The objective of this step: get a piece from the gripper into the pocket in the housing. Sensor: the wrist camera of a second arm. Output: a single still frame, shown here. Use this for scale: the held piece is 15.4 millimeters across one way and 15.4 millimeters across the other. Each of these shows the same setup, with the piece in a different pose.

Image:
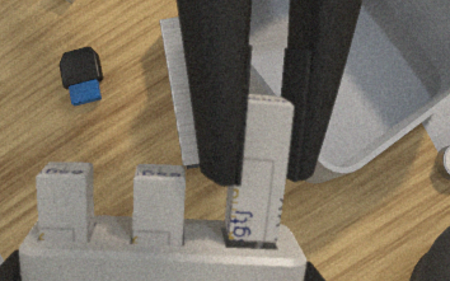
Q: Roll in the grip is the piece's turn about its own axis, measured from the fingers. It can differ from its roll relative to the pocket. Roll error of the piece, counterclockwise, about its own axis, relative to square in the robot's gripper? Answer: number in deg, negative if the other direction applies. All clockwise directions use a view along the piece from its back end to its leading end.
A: -24
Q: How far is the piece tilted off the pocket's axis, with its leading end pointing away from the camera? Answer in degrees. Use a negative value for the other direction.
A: 0
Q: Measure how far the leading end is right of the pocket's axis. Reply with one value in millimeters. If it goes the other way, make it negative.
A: 0
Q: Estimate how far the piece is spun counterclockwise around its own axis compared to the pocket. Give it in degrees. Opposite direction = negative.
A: 0
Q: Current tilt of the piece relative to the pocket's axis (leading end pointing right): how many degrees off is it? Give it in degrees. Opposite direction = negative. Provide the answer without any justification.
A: 0
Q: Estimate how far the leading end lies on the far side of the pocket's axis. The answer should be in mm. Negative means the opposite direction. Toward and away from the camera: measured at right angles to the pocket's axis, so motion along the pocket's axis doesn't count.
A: 0
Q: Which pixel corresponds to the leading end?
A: (249, 233)
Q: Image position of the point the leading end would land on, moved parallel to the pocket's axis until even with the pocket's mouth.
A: (249, 238)
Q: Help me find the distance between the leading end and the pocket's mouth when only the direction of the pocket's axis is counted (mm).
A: 2

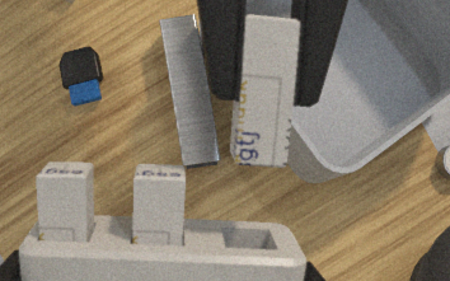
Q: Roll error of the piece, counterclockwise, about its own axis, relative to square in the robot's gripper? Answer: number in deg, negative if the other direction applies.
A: 0
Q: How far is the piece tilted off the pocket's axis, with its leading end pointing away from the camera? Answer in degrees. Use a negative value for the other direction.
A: 0
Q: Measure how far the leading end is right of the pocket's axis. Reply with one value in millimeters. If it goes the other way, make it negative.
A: 0
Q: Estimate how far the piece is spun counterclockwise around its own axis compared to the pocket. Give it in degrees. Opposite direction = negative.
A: 0
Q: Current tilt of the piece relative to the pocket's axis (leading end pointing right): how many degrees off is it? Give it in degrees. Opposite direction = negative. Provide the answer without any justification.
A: 0
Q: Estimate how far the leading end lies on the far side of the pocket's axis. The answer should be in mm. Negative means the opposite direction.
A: 0
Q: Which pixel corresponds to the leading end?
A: (256, 160)
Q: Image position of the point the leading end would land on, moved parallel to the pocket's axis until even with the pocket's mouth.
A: (248, 238)
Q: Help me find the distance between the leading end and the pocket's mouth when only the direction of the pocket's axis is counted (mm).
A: 26

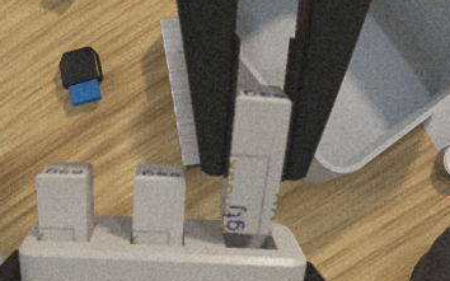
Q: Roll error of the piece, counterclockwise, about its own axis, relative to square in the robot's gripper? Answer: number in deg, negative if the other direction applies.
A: 0
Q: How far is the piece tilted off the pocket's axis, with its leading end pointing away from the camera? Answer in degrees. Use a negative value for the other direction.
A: 9
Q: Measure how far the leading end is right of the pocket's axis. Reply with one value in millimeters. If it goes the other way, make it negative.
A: -2
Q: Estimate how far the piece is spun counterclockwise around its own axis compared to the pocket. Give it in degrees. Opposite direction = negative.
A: 0
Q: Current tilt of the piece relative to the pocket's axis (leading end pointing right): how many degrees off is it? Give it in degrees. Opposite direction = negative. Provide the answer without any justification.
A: -2
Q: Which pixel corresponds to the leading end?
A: (244, 223)
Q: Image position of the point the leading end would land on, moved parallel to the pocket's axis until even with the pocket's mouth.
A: (242, 237)
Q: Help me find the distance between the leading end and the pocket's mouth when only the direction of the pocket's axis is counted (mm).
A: 5

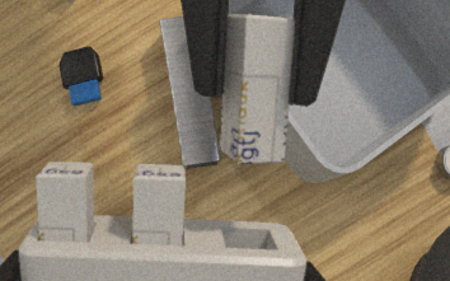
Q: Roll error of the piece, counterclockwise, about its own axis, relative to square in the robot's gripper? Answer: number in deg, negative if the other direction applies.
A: 25
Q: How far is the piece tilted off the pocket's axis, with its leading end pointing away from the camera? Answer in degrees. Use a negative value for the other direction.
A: 2
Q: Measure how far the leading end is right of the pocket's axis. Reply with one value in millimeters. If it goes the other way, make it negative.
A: -2
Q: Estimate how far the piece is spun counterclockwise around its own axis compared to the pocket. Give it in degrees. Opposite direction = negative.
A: 15
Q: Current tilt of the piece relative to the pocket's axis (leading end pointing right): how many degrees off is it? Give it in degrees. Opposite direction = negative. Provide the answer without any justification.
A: 1
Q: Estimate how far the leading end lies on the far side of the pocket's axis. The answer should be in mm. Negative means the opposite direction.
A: 2
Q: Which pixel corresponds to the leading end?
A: (251, 157)
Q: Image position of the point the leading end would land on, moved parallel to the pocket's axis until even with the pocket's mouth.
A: (243, 235)
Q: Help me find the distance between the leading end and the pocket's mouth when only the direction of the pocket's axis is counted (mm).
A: 27

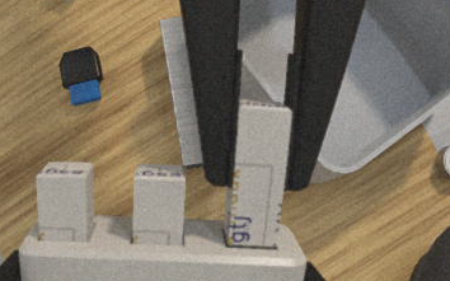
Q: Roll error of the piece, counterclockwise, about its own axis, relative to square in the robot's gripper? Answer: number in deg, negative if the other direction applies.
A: 0
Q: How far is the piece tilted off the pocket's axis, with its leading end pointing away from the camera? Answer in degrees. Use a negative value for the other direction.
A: 0
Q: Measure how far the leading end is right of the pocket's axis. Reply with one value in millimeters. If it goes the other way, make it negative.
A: 0
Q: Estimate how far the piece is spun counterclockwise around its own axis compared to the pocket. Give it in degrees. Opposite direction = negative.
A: 0
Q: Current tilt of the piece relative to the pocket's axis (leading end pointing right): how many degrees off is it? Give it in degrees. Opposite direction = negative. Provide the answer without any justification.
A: 0
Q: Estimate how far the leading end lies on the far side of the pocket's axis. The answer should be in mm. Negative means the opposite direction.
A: 0
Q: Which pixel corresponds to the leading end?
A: (248, 238)
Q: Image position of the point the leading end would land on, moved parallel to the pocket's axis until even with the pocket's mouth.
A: (248, 238)
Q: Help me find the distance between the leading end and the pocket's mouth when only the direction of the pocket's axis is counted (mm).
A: 0

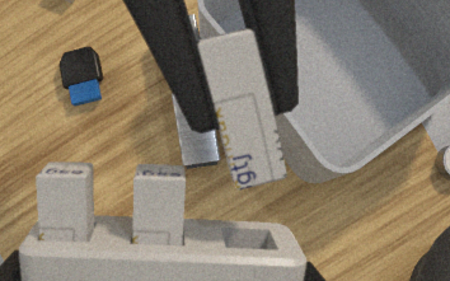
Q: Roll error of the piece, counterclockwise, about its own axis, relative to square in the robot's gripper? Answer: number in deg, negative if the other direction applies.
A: 0
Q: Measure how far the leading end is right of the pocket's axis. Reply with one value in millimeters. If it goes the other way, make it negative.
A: 1
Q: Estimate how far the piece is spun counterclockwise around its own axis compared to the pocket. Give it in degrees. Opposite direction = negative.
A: 0
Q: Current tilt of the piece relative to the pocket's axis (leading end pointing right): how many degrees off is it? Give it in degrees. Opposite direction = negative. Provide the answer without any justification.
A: 18
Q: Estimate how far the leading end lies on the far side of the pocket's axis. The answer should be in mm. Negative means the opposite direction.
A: -5
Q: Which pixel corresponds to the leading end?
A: (258, 177)
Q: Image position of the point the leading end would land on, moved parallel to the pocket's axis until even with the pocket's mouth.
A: (250, 243)
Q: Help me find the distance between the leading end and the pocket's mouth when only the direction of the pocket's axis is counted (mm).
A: 22

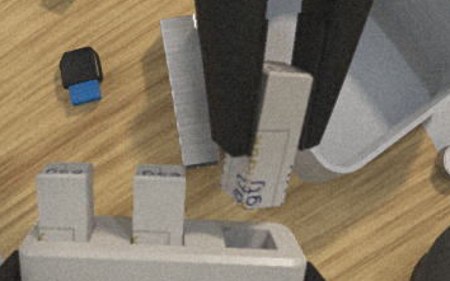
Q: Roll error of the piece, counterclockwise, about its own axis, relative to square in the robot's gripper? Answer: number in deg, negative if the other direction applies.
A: 0
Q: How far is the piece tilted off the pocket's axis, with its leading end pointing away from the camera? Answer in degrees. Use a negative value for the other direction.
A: 8
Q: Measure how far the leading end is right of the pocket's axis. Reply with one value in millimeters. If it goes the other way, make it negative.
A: -1
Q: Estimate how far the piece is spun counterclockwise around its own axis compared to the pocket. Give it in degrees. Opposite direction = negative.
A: 23
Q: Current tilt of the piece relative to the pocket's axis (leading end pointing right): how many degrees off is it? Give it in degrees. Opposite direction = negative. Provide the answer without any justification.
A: -6
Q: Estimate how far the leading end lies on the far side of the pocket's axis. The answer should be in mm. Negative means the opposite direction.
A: 4
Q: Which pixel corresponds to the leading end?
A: (250, 197)
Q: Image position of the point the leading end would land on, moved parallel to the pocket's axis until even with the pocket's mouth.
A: (246, 233)
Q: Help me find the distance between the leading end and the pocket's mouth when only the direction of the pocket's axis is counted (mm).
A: 13

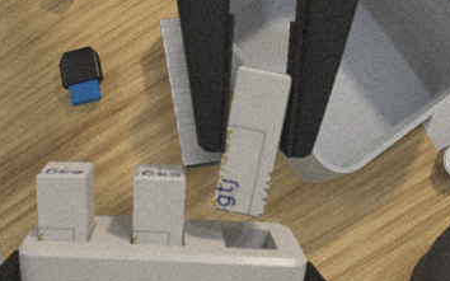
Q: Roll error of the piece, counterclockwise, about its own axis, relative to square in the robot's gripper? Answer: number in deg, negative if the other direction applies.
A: -8
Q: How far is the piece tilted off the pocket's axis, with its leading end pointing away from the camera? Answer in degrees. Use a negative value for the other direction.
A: -1
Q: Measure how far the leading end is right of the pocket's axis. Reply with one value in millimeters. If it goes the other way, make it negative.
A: -5
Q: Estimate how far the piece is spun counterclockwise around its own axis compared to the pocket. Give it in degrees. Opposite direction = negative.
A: -8
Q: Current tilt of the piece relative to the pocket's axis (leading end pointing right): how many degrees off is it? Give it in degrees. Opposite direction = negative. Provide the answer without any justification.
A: -6
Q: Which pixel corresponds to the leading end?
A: (237, 206)
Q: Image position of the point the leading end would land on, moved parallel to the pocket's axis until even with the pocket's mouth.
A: (234, 236)
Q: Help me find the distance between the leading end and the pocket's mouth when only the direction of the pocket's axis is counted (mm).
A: 11
